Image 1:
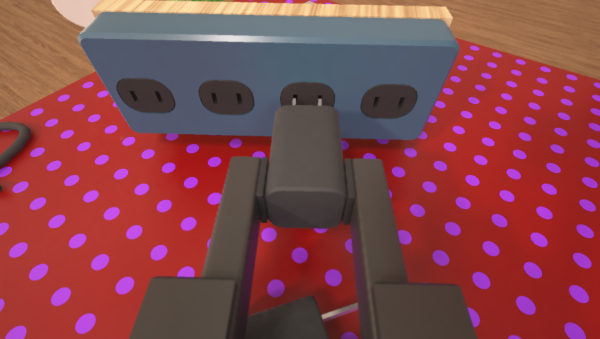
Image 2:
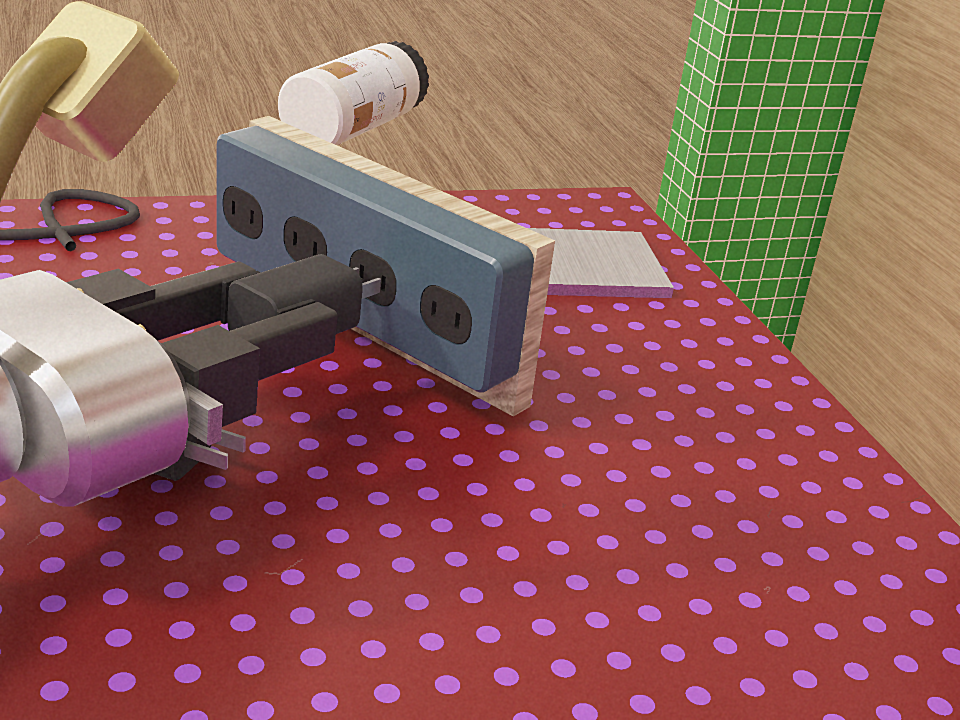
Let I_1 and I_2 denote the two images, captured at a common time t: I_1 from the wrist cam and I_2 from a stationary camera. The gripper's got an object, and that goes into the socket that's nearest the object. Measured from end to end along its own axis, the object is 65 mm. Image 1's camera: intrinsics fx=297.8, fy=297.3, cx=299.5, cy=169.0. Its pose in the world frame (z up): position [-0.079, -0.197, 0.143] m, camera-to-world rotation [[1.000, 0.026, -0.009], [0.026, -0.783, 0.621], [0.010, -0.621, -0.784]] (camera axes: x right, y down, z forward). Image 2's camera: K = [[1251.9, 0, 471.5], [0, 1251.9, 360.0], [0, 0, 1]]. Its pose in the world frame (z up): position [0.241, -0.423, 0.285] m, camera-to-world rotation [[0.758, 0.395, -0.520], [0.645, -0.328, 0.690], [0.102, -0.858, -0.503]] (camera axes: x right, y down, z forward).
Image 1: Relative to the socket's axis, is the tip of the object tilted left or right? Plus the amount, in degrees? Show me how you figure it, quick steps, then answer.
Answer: Tip at [307, 103]
50 mm back along its center line: [305, 180]
If it were straight, that would be at [305, 183]
The difference has a component of 0.2 px right
At about 2.51 px/mm, that's 0.2 / 2.51 = 0.1 mm
Its rear end leans asin(0.1 / 50) = 0° that way
So: 0°
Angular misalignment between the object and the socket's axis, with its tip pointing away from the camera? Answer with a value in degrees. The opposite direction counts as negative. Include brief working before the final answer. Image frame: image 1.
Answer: If it were straight, the object would be seen about 39° from end-on
It's seen about 36° from end-on
Its rear end leans 39 - 36 = 3° closer to the camera, so its tip points farther from the camera
So: 3
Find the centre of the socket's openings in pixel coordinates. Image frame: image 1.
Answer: [307, 100]
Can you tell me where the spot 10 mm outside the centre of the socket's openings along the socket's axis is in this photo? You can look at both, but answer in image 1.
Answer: [307, 113]
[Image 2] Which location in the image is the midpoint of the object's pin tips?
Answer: [368, 279]
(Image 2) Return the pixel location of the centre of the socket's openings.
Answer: [372, 278]
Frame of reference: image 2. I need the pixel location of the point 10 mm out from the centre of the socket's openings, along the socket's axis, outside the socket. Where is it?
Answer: [355, 284]
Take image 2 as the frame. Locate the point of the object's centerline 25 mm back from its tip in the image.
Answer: [325, 294]
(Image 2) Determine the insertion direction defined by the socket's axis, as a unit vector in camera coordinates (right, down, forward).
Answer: [0.64, -0.33, 0.69]
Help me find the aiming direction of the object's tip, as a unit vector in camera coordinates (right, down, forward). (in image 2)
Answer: [0.64, -0.29, 0.71]
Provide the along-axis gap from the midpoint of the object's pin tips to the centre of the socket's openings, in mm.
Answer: 1.9
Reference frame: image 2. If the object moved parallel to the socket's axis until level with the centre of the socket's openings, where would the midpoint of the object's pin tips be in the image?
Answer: [371, 278]
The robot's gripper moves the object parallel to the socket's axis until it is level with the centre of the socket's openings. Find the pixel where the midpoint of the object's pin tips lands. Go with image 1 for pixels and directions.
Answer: [307, 101]
